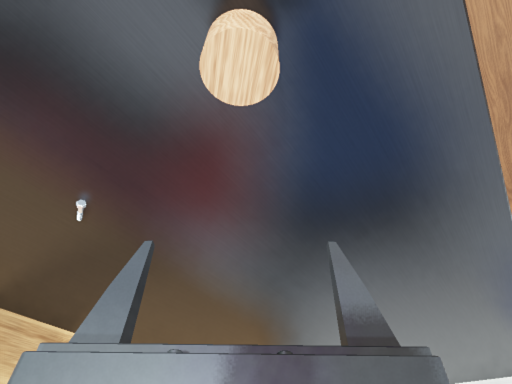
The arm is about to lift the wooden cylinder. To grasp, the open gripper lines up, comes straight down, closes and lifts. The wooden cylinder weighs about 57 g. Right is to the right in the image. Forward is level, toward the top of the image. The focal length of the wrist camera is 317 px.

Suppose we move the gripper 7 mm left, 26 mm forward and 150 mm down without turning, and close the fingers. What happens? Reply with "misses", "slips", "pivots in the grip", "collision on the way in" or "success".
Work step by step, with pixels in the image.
Open fingertips: [185, 47] and [294, 46]
Their height above the table: 24 mm
Way in: clear.
The fingers overlap it by 14 mm from their tips.
Width at the pads: 54 mm
Once gripped, the pads press on it about 15° from head-on.
Weight: about 57 g
Center of mass: [240, 59], 11 mm horizontally from the middle of where it's gripped
The pads can hold that.
Answer: success
